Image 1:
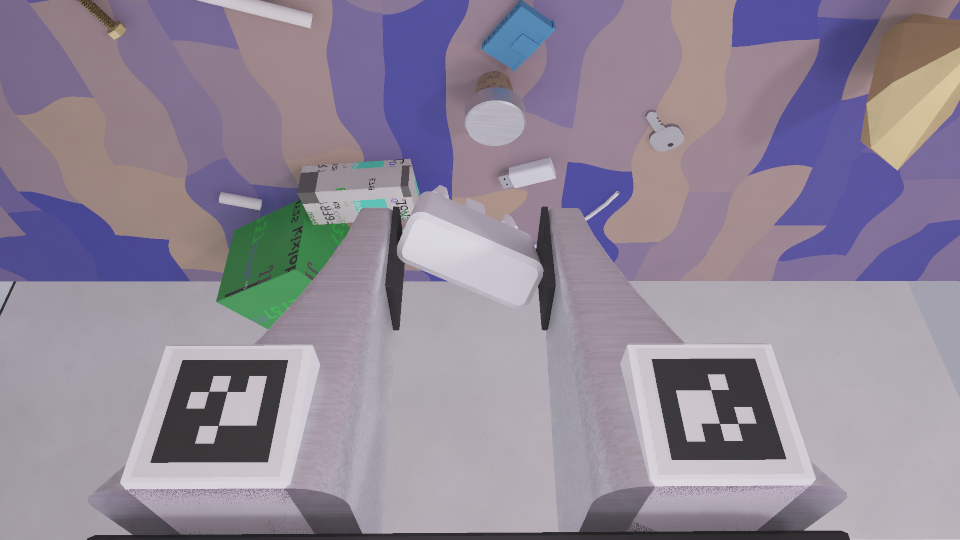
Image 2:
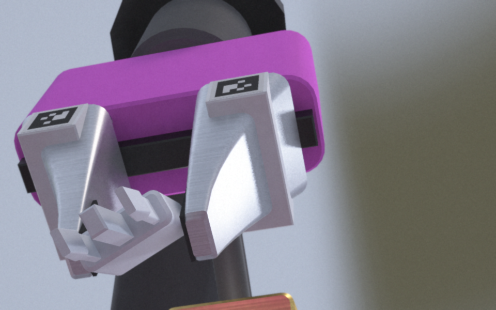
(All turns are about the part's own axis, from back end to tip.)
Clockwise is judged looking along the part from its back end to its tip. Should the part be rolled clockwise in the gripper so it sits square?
No
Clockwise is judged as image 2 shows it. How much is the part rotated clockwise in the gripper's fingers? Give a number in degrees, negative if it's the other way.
-23.9
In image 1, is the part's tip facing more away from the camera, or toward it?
Away
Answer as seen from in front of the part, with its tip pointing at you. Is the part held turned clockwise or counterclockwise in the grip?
Counterclockwise
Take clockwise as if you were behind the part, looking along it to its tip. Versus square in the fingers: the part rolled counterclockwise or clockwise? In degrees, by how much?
Clockwise, 23.9 degrees
